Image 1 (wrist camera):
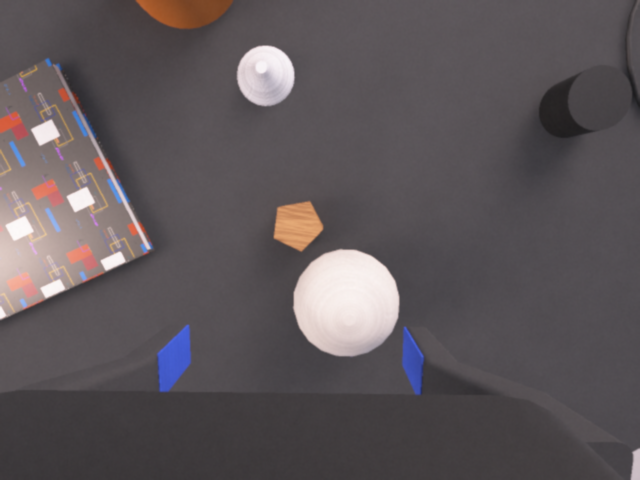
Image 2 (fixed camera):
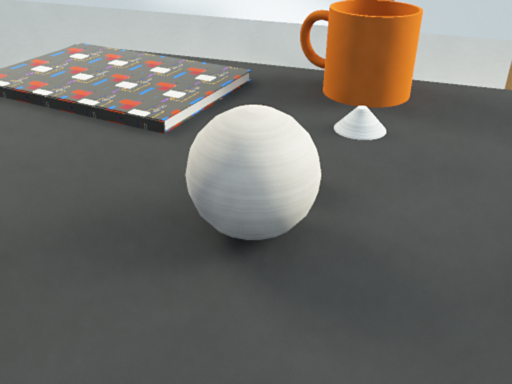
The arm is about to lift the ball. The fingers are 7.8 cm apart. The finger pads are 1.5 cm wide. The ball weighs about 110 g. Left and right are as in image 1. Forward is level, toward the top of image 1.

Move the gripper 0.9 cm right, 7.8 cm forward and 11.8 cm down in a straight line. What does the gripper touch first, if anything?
Nothing
